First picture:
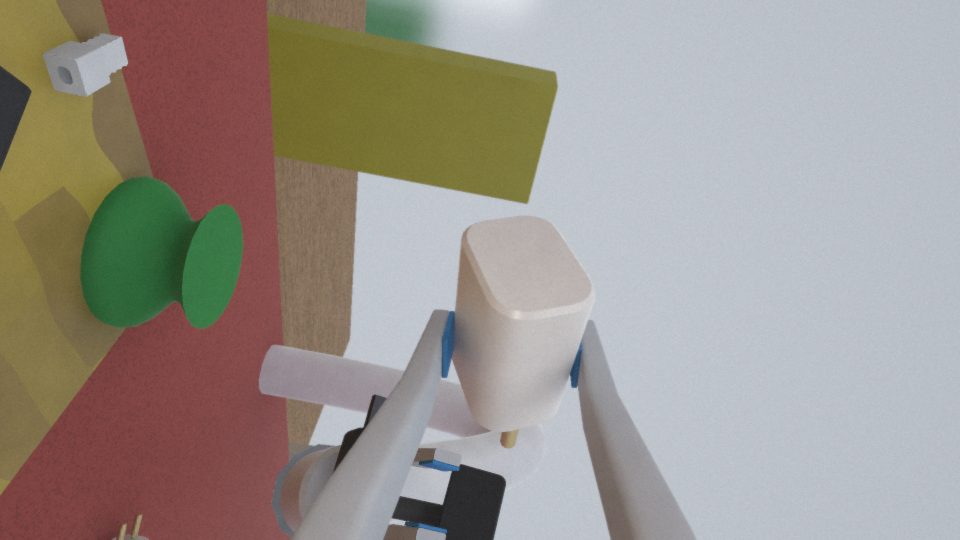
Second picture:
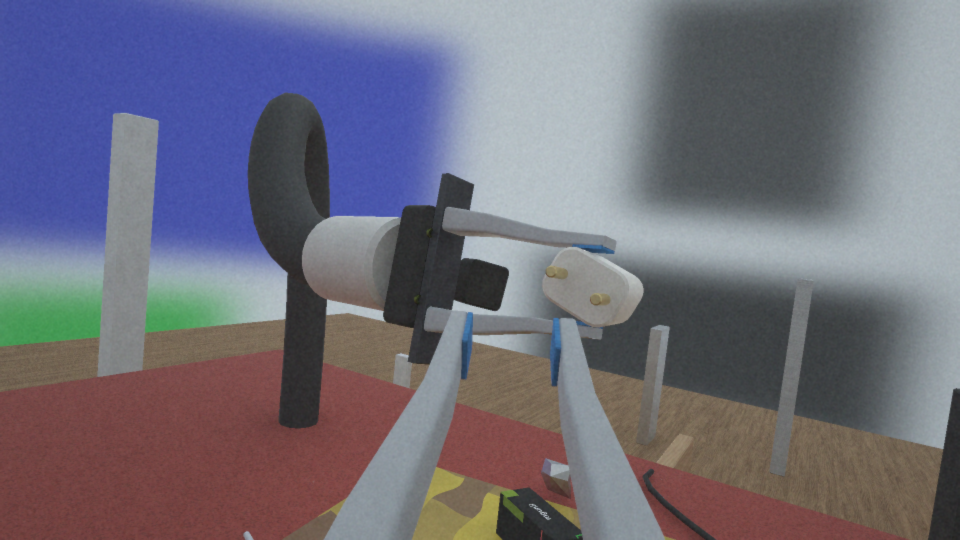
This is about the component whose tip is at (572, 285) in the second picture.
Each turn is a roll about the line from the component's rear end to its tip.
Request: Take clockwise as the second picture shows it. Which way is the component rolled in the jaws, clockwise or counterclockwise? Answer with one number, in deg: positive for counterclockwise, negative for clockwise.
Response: -23.4
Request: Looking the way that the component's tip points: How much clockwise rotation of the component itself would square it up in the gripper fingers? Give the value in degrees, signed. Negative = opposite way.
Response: 23.4
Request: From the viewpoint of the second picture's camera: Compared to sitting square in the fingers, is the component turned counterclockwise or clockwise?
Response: Clockwise
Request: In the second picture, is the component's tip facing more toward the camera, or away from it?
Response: Toward
